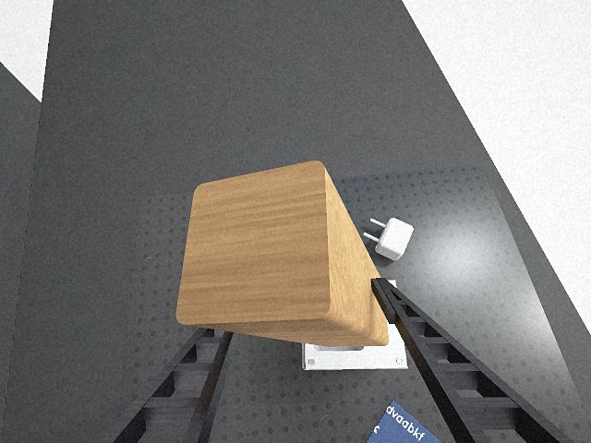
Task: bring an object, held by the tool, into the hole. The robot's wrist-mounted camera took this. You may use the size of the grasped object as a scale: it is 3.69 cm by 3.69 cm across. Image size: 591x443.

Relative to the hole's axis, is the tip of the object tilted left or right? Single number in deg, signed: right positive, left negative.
20
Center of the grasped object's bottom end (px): (352, 311)
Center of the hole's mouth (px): (337, 323)
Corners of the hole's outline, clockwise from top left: (311, 298), (360, 298), (365, 350), (313, 351)
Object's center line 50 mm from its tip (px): (330, 296)
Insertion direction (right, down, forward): [0.00, 0.40, 0.92]
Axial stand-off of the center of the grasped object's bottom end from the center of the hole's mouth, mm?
Can't tell exactly when looking along the axis: probably 64 to 91 mm. A side view would settle it.
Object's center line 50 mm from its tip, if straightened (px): (371, 295)
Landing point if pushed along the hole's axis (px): (336, 325)
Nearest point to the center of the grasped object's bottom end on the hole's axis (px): (353, 310)
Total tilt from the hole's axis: 20°
